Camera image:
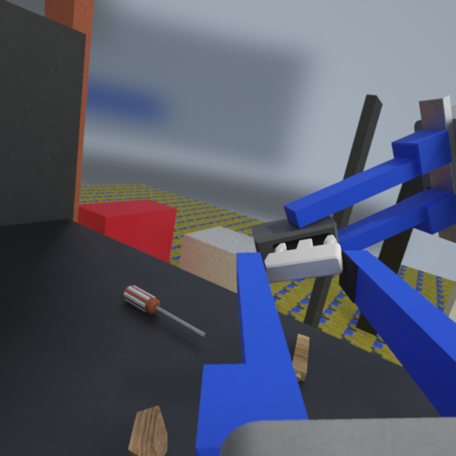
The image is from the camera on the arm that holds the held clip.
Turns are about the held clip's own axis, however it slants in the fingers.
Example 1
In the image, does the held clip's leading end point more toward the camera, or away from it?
Away
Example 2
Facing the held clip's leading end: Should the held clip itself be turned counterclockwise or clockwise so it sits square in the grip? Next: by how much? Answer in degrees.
Counterclockwise, 14°
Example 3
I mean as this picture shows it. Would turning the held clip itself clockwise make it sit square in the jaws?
Yes
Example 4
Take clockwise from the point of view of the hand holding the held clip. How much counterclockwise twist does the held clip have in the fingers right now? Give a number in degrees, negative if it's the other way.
+14
